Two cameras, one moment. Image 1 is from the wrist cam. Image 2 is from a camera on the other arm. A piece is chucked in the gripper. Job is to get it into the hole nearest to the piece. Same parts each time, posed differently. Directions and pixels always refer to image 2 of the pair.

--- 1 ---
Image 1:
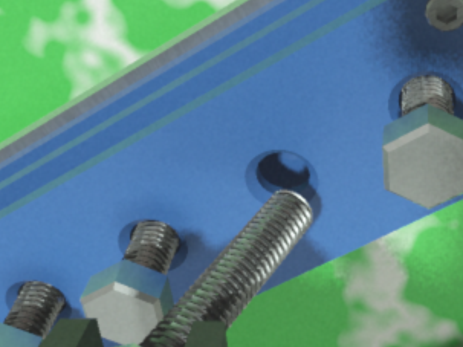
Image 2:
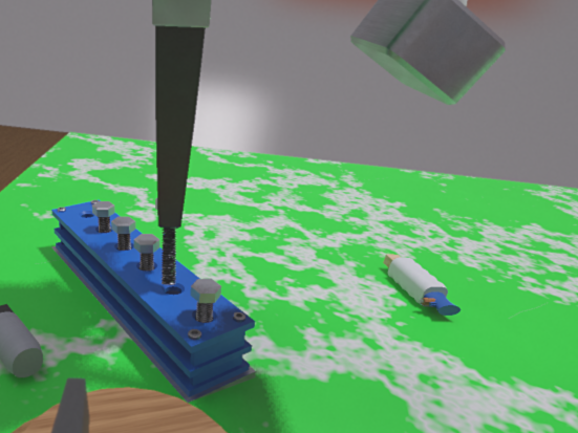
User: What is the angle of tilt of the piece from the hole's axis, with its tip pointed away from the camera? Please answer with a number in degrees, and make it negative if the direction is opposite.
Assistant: -21

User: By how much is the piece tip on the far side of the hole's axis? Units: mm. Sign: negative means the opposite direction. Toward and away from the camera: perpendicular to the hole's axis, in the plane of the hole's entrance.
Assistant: -2.3

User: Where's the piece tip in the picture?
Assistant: [168, 283]

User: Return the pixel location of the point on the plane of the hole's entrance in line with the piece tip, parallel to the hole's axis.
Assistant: [168, 290]

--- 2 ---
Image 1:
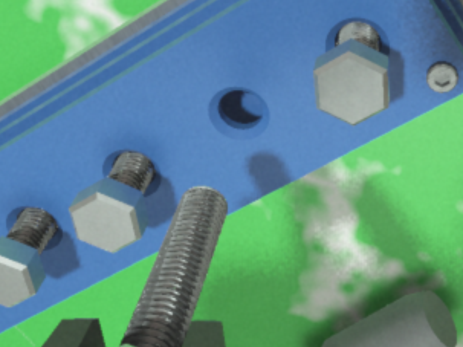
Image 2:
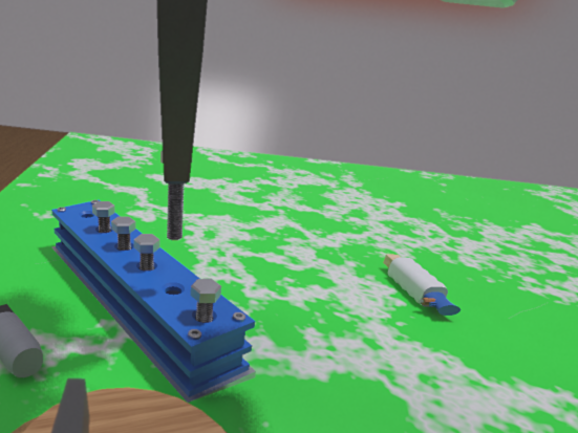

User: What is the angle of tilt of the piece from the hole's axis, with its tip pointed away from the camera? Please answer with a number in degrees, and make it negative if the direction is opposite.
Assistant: 0

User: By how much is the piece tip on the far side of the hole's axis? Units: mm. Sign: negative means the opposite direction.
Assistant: 0.0

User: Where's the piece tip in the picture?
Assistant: [174, 237]

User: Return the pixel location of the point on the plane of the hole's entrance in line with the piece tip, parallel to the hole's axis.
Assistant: [173, 288]

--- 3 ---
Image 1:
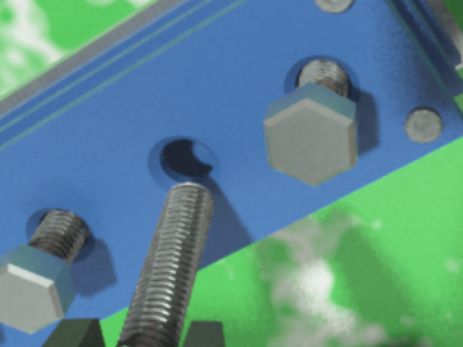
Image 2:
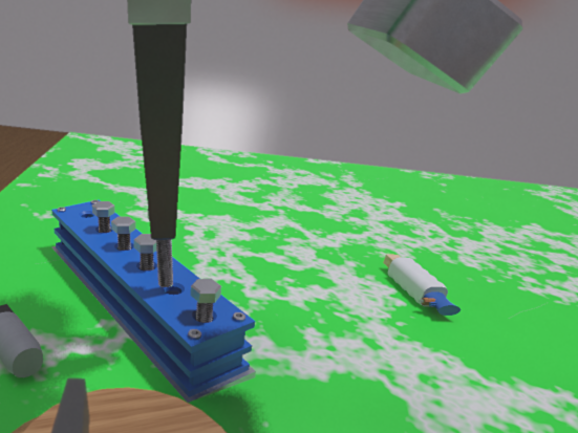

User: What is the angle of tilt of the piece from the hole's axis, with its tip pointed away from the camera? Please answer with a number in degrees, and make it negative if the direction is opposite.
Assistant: 3

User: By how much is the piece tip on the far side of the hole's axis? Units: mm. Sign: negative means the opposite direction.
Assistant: -1.7

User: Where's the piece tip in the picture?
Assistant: [165, 283]

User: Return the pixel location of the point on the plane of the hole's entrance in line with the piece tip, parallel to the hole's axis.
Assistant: [165, 290]

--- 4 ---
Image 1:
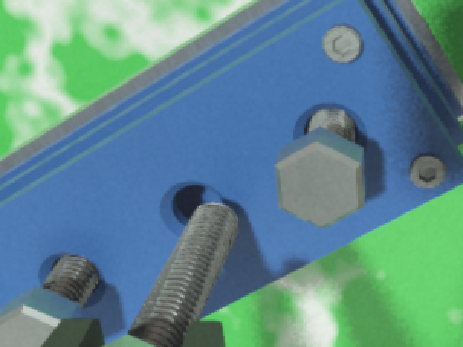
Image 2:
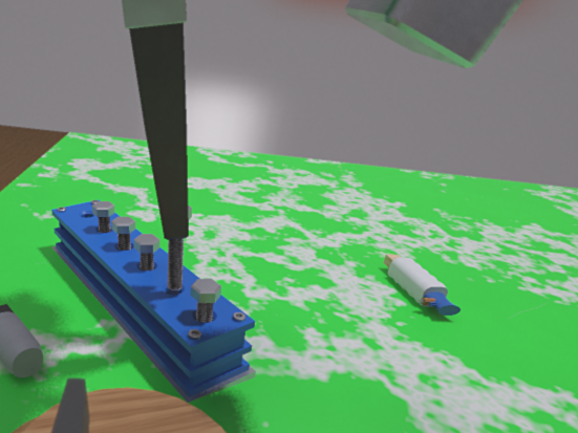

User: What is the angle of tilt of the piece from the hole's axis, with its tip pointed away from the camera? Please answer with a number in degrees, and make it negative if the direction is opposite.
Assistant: -2

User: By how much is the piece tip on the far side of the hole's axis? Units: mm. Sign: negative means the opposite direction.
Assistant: -4.5

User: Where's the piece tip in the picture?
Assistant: [174, 287]

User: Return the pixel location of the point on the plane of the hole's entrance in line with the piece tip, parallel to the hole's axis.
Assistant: [174, 293]

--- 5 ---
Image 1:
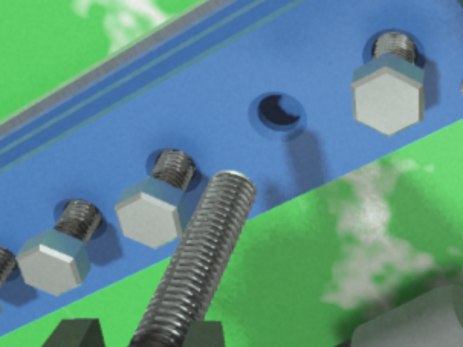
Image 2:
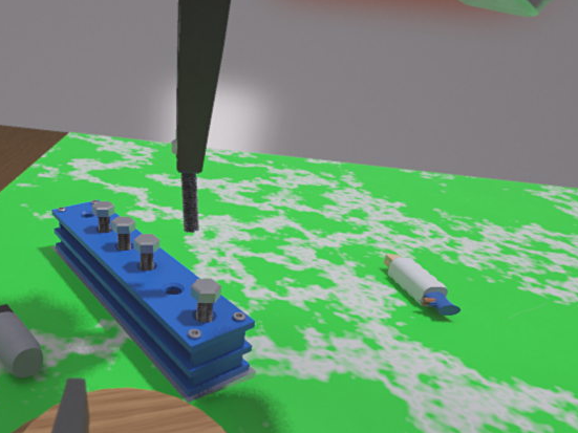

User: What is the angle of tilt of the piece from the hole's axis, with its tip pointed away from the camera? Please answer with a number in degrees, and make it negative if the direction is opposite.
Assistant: -5

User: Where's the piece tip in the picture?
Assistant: [191, 230]

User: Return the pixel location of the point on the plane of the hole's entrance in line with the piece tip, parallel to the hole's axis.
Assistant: [188, 288]
